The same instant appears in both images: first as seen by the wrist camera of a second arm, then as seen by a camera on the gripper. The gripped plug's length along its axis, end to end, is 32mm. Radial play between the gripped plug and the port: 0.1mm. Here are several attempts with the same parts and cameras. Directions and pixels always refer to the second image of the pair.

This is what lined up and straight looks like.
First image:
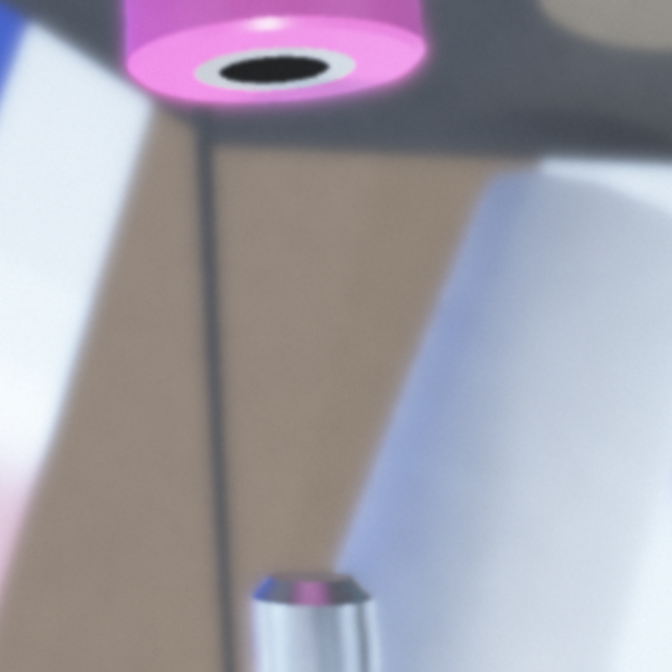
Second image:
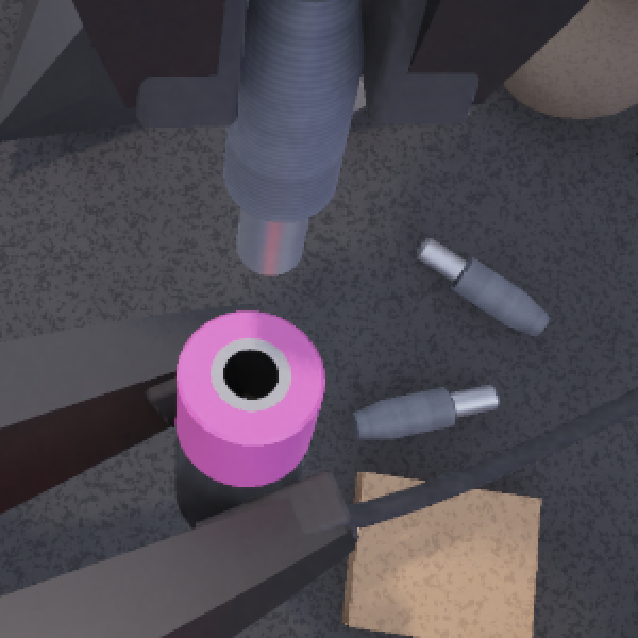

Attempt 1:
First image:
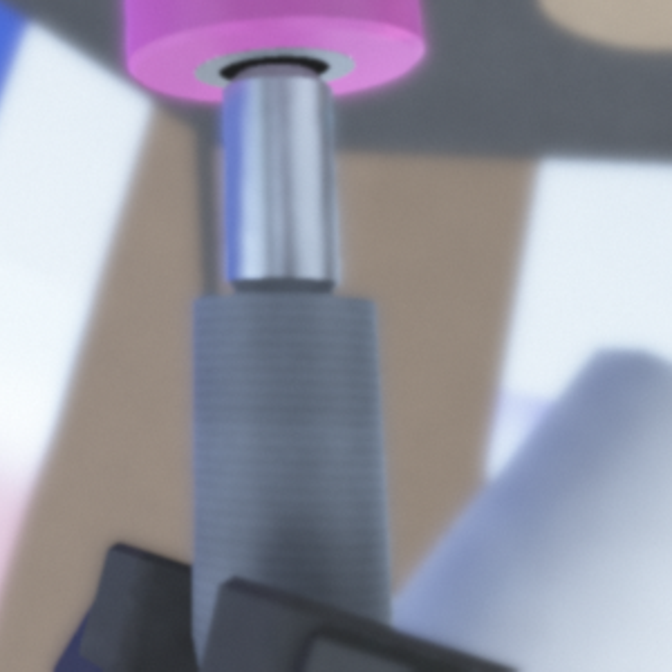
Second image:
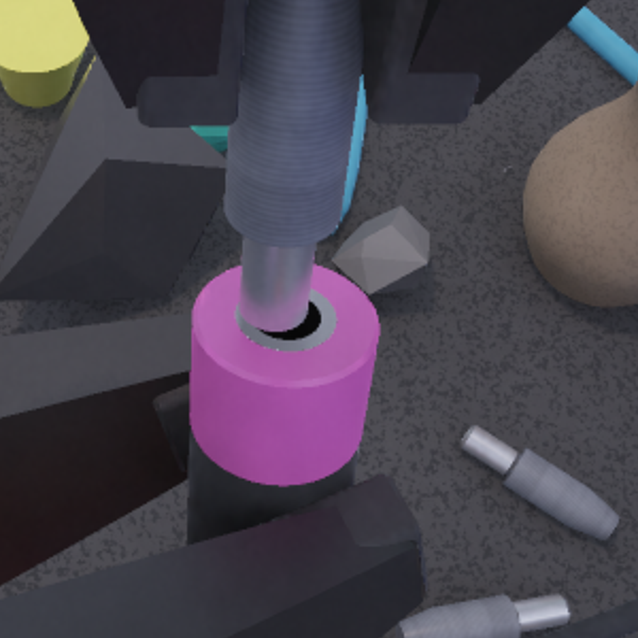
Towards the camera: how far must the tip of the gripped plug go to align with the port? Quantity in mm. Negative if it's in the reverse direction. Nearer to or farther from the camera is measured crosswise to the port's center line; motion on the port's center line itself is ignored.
-0.6
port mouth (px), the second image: [285, 316]
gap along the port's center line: 0.7 mm
